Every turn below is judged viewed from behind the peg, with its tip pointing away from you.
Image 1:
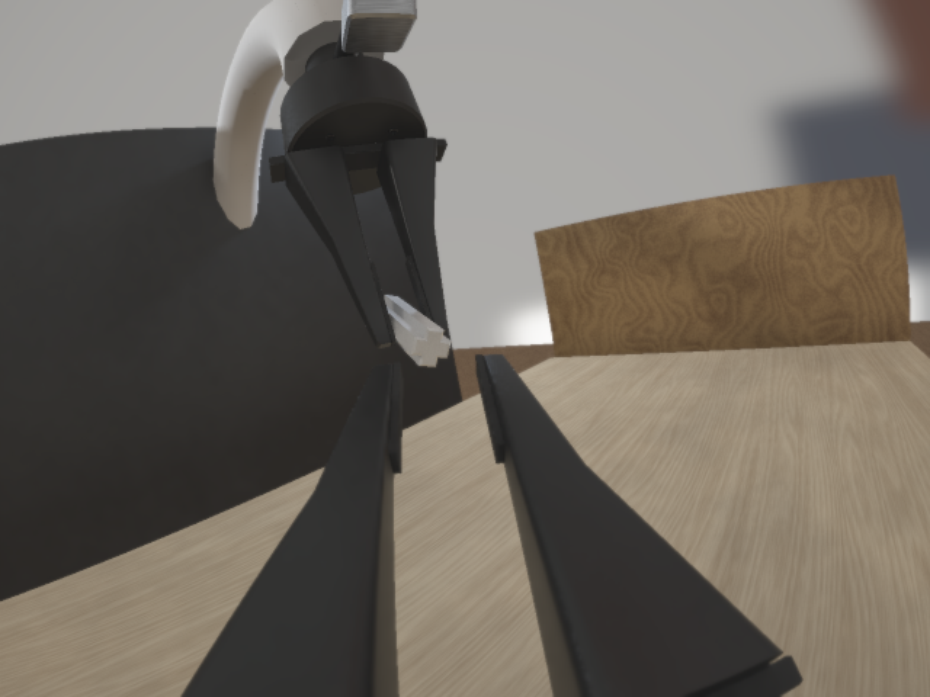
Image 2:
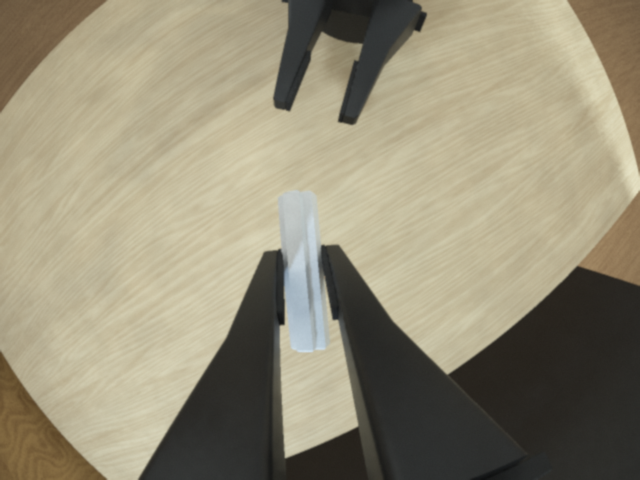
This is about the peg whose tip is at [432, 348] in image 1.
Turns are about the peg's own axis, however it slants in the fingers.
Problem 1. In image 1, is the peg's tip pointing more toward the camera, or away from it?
Toward

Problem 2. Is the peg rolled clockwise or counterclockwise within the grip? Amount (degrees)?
Counterclockwise, 20°

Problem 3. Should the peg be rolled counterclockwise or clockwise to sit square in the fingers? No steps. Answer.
Clockwise
